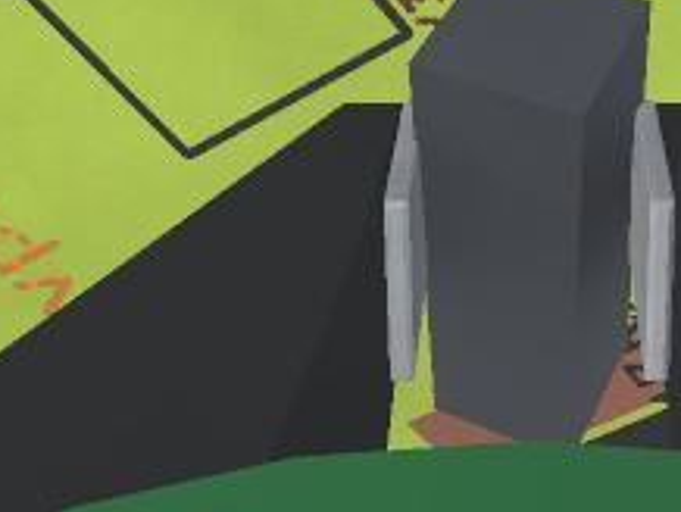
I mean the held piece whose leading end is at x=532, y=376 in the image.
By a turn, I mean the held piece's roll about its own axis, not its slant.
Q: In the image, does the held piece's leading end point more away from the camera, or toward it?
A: Away

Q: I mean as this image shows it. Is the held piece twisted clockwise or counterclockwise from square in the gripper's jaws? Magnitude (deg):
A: Clockwise, 24 degrees
